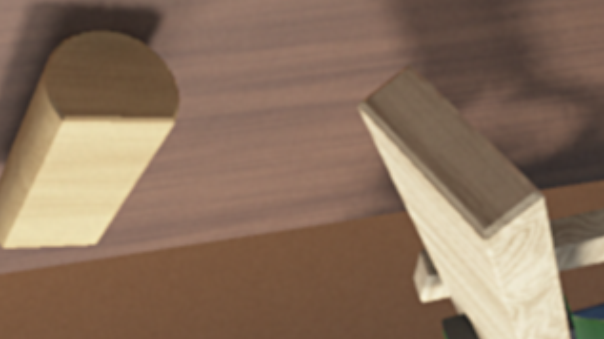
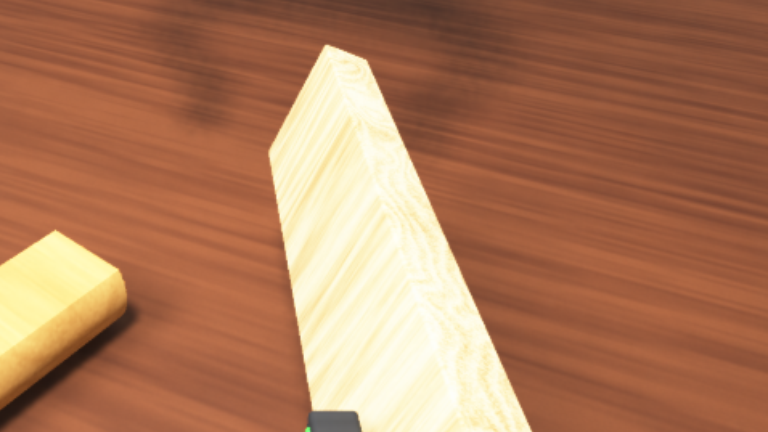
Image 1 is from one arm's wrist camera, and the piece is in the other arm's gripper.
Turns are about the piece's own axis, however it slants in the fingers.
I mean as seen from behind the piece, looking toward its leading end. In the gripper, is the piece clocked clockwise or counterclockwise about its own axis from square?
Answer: Clockwise
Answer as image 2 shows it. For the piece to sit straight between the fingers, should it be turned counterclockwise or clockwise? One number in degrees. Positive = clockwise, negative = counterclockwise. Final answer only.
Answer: -22
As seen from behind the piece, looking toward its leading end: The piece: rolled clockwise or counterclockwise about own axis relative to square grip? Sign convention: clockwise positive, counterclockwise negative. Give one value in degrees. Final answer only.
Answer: 22
